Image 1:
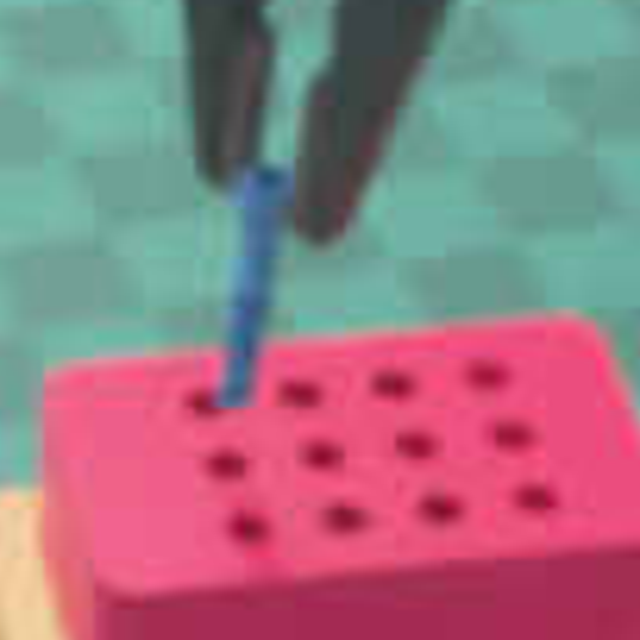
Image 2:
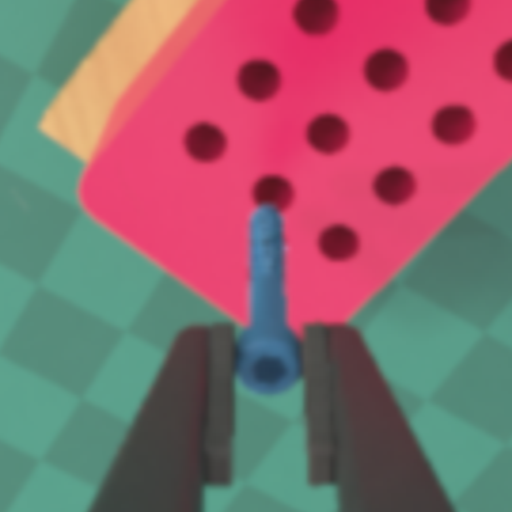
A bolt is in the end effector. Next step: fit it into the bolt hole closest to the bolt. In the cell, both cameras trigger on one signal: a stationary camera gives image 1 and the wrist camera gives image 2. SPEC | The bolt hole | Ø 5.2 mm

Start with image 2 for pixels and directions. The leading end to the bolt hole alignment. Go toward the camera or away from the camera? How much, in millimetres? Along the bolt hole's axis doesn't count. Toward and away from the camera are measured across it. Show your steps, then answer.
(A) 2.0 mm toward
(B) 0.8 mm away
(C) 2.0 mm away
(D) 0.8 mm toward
Image 2: leading end at [266, 221], bolt hole at [273, 194]
Image 1: leading end at [235, 398], bolt hole at [227, 465]
Let g be the gap along the axis, d the offset away from image 2's camera, and s the offset to the right in image 2
s ≈ -0.2 mm
In image 2 it looks 3.1 mm out along the axis: 0.45 g + 0.89 d = 3.1
In image 1 it looks 6.8 mm out along the axis: 0.76 g - 0.46 d - 0.46 s = 6.8
Solving: g = 8.4 mm, d = -0.8 mm
Answer: B
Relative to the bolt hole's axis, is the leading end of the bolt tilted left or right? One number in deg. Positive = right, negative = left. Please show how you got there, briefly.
Leading end at [266, 221]
20 mm back along its center line: [268, 315]
If it were straight, that would be at [250, 316]
The difference has a component of 16.8 px right
At about 10.21 px/mm, that's 16.8 / 10.21 = 1.6 mm
Its back end leans asin(1.6 / 20) = 5° that way, so its leading end points left
Answer: -5
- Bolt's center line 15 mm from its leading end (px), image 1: [252, 289]
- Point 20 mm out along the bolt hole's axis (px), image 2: [258, 280]
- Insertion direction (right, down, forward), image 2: [0.07, -0.53, 0.85]
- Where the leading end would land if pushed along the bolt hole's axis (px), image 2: [272, 187]
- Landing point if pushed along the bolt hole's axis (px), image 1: [232, 461]
